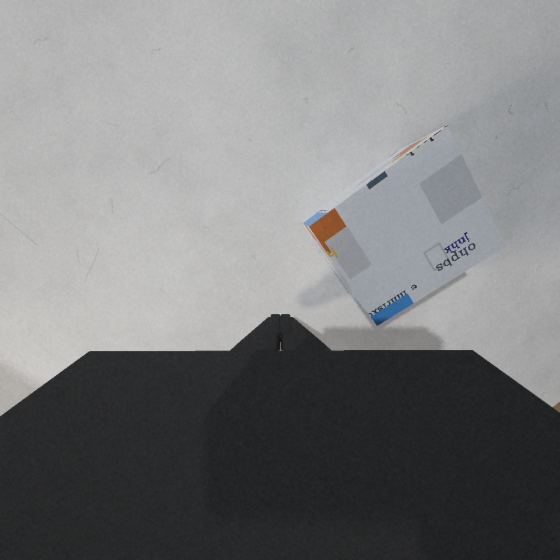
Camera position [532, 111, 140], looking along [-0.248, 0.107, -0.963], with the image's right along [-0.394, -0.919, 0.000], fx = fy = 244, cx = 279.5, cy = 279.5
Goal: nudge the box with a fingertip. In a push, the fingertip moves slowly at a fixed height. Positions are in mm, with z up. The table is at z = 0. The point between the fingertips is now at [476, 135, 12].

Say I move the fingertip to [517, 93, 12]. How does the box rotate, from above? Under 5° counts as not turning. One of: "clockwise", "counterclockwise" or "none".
clockwise

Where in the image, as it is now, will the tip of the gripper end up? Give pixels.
[324, 225]

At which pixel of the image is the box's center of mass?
[387, 232]
